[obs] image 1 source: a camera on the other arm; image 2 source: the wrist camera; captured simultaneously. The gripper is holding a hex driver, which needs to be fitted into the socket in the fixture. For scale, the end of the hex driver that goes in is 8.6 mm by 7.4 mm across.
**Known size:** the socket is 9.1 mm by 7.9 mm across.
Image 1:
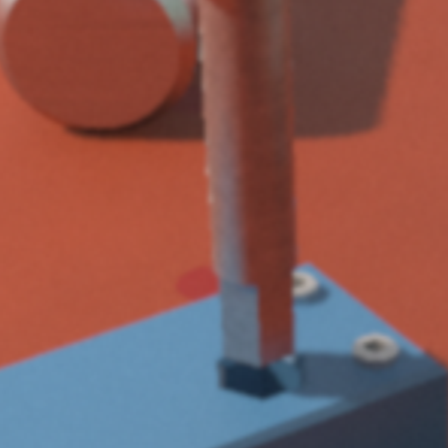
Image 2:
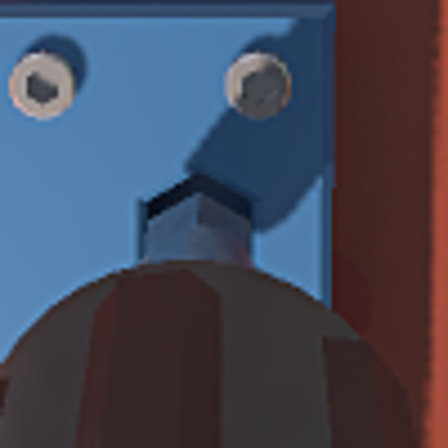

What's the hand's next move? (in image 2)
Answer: It's lined up and straight, so push it straight in.
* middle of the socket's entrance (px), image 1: (261, 372)
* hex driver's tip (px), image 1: (259, 347)
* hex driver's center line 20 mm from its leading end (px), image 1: (251, 176)
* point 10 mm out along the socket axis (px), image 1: (258, 289)
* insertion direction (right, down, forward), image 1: [0.06, 0.88, 0.48]
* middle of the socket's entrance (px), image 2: (199, 234)
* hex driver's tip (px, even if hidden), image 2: (199, 247)
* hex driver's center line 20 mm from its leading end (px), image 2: (196, 327)
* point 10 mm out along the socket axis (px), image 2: (198, 270)
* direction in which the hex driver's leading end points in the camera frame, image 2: [0.00, -0.38, 0.92]
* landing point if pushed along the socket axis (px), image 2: (199, 237)
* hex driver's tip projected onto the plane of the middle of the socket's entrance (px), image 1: (260, 372)
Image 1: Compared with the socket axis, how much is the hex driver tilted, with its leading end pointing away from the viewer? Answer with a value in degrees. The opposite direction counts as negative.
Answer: 0
